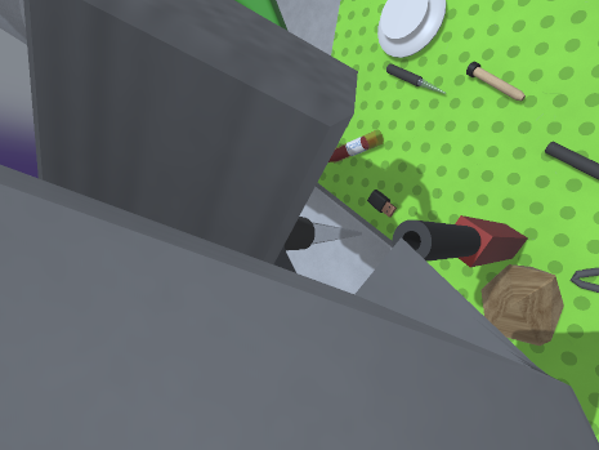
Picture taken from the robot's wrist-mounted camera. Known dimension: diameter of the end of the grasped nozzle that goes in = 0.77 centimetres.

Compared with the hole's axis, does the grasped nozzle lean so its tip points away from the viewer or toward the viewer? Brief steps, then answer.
If it were straight, the grasped nozzle would be seen about 36° from end-on
It's seen about 32° from end-on
Its back end leans 36 - 32 = 4° toward the viewer, so its tip points away from the viewer
Final answer: Away

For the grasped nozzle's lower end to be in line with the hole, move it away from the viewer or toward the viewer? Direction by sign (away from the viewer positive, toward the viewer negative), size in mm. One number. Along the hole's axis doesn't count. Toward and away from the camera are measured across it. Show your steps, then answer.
Tip at (360, 233), hole at (411, 241)
Gap along the axis ≈ 13.1 mm
Pushed straight in, it lands at (378, 234)
Its miss has a component of 33.2 px away from the viewer
Scale that way ≈ 2.12 px/mm
Offset = 33.2 / 2.12 = 15.7 mm
Final answer: -15.7

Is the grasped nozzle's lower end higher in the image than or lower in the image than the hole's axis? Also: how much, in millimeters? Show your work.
Tip at (360, 233), hole at (411, 241)
Gap along the axis ≈ 13.1 mm
Pushed straight in, it lands at (378, 234)
Its miss has a component of 6.6 px toward the top of the picture
Scale that way ≈ 2.42 px/mm
Offset = 6.6 / 2.42 = 2.7 mm
Final answer: 2.7 mm higher
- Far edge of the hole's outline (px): (401, 240)
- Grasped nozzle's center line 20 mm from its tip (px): (329, 233)
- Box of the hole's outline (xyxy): [401, 230, 420, 251]
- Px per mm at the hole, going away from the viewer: 2.3
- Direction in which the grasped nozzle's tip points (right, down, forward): [0.54, 0.04, 0.84]
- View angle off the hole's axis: 27°
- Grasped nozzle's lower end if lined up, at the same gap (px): (394, 241)
